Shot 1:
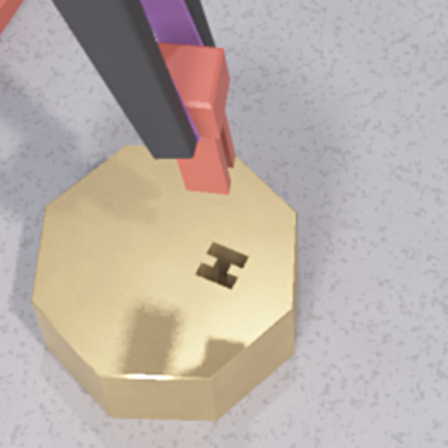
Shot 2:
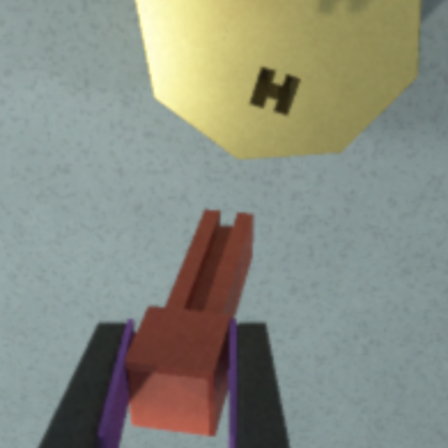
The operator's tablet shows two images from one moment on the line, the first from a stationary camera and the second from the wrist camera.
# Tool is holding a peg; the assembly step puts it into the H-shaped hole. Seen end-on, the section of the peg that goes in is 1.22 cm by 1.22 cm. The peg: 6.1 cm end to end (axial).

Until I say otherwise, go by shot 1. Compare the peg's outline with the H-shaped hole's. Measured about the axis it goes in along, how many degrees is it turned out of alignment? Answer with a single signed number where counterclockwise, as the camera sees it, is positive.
+17 degrees
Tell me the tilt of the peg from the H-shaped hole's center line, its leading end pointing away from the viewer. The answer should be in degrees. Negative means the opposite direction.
6
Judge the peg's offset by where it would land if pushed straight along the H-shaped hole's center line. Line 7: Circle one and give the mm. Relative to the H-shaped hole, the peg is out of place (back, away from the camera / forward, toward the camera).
Forward, toward the camera, 9.1 mm
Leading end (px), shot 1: [211, 174]
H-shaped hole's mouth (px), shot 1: [222, 265]
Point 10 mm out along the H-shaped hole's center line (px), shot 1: [220, 250]
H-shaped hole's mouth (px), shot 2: [275, 91]
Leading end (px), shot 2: [229, 230]
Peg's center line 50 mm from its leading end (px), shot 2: [183, 364]
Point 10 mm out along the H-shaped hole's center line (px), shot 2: [273, 106]
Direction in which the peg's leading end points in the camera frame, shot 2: [0.18, -0.62, 0.76]
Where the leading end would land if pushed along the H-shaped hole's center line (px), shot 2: [247, 98]
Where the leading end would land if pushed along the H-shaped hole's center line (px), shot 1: [224, 290]
